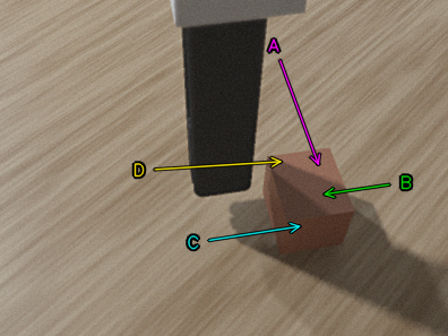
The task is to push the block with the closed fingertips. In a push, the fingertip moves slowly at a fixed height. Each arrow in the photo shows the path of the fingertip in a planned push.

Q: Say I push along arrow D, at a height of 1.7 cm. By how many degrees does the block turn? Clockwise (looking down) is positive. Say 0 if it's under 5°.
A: 35
